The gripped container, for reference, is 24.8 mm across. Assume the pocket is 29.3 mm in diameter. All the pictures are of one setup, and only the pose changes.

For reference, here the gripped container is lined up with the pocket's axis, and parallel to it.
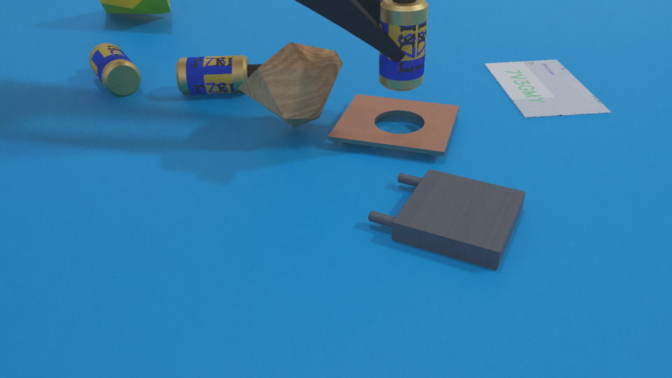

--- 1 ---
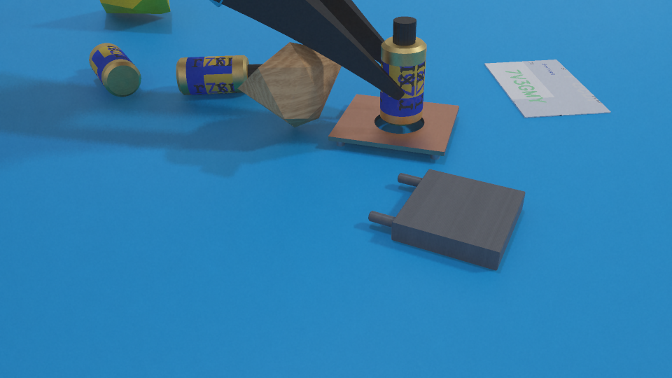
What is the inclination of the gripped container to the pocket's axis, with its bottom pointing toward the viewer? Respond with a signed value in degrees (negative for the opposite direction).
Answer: 0
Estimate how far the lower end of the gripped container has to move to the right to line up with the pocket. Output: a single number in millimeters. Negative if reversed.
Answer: -0.8
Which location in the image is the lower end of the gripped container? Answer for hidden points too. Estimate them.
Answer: [400, 117]
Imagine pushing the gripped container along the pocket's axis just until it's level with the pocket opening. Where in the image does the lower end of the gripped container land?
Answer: [400, 118]
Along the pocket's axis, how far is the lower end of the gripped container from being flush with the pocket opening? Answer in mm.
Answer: 0.8 mm

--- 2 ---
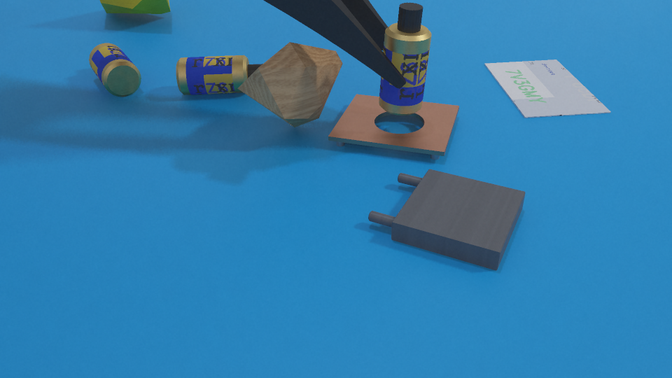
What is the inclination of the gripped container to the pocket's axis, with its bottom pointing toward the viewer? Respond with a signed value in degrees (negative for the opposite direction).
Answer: -1
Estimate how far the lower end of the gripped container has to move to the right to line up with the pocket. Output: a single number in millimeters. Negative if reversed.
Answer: 0.0
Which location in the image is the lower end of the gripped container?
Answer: [399, 106]
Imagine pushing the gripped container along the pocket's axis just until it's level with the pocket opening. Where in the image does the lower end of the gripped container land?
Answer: [399, 121]
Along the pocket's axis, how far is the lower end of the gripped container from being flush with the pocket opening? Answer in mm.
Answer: 9.5 mm

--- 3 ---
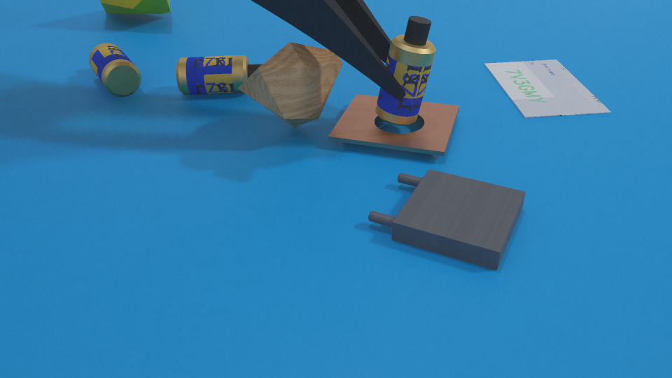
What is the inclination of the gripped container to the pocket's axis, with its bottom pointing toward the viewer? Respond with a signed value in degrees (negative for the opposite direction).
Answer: 2
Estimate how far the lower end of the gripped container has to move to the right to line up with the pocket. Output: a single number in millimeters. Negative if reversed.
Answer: 2.4
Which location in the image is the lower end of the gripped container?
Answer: [395, 117]
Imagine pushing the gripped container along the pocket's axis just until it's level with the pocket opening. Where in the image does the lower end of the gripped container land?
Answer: [395, 120]
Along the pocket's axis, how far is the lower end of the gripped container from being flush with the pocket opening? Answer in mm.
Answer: 2.2 mm

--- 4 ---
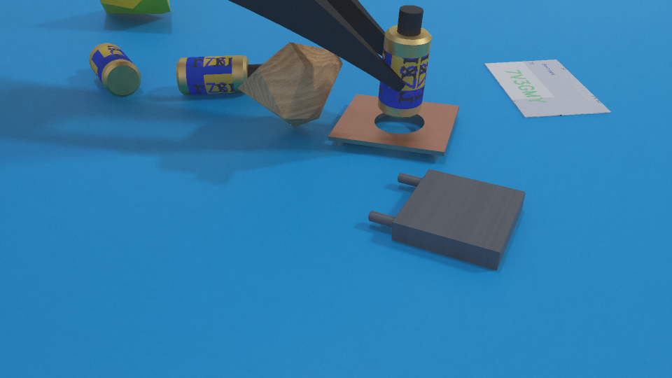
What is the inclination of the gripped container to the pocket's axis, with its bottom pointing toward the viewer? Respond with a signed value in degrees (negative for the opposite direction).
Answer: -3
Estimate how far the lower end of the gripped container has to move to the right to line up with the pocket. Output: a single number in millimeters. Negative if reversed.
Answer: 0.5
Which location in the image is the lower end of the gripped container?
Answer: [399, 109]
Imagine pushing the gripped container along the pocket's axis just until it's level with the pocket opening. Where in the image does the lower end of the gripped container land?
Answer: [398, 123]
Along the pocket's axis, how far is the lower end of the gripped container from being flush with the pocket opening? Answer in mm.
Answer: 9.4 mm

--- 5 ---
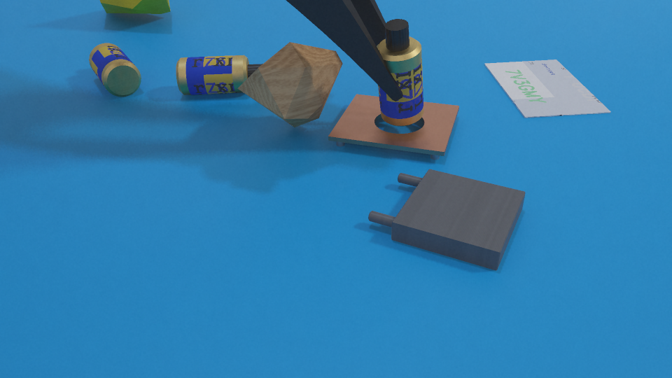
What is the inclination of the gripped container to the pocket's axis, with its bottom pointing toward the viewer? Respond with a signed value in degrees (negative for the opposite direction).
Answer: -10
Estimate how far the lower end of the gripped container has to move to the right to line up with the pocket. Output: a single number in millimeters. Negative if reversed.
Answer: -1.6
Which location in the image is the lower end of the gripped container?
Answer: [402, 115]
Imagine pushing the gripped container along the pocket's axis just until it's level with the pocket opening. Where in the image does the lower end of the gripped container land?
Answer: [402, 120]
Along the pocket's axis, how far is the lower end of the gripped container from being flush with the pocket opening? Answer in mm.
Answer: 3.2 mm

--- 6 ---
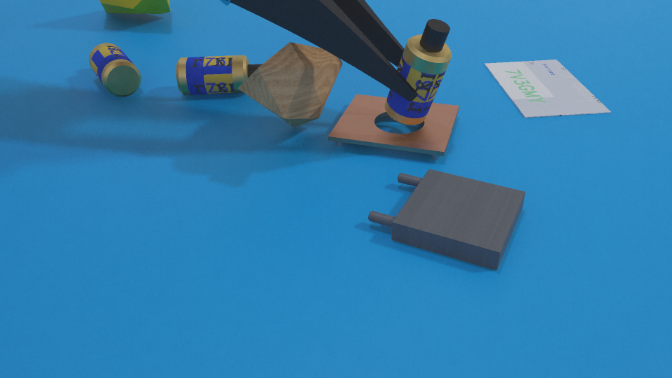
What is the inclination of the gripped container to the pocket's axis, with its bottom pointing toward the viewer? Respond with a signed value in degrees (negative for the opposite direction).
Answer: -10
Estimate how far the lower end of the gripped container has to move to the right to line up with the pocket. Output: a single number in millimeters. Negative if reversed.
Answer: -2.6
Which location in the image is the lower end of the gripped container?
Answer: [404, 113]
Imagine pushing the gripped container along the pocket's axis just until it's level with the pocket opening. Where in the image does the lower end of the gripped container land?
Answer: [403, 122]
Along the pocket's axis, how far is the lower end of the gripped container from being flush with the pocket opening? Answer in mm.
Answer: 5.6 mm
